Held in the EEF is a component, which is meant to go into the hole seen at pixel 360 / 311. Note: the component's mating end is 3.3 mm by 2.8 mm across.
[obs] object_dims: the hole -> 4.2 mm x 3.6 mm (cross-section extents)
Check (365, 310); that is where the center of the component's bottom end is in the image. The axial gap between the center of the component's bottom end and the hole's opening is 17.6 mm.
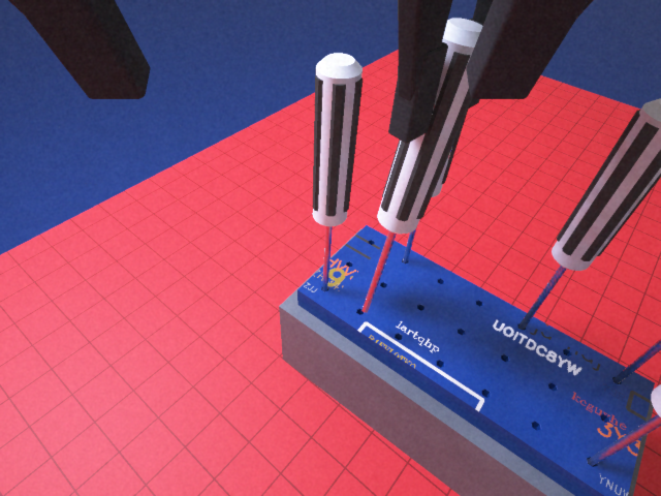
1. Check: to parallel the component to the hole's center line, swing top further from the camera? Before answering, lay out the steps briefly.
If it were straight, the component would be seen about 35° from end-on
It's seen about 39° from end-on
Its top leans 39 - 35 = 4° further from the camera, so its bottom points nearer to the camera
Answer: No

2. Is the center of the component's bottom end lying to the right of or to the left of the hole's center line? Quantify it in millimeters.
Right, 2.2 mm

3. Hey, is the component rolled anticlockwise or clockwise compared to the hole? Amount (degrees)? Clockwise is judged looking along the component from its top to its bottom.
Can't tell exactly from this view: somewhere between 51° clockwise and 2° clockwise. A closer look or another angle would help.

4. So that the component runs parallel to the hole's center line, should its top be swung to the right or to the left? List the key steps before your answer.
Bottom at (365, 310)
50 mm back along its center line: (390, 239)
If it were straight, that would be at (378, 241)
The difference has a component of 11.9 px to the right
At about 2.44 px/mm, that's 11.9 / 2.44 = 4.9 mm
Its top leans asin(4.9 / 50) = 6° that way, so its bottom points to the left
Answer: Left

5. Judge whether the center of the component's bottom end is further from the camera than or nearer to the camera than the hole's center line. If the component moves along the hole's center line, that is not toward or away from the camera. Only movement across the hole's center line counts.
Nearer

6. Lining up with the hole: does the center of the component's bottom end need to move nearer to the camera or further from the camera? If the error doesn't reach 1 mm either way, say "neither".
Further
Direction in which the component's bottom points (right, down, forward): [-0.15, 0.69, 0.70]
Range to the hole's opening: 23.4 cm
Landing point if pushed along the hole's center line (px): (361, 329)
